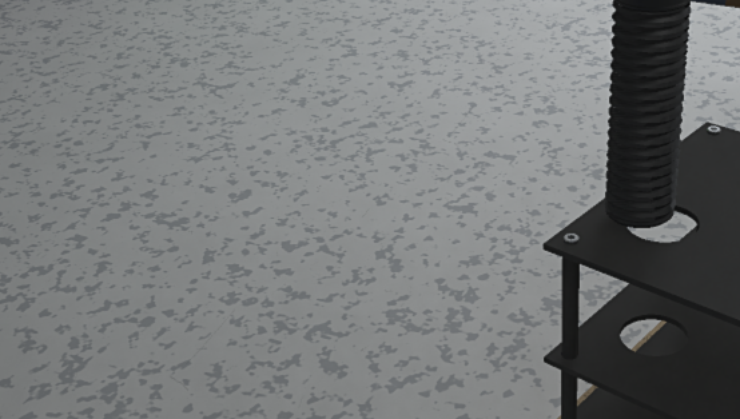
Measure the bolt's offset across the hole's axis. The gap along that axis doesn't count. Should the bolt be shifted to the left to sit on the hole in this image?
No
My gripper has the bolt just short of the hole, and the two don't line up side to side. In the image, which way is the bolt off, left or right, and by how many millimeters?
Left, 7 mm
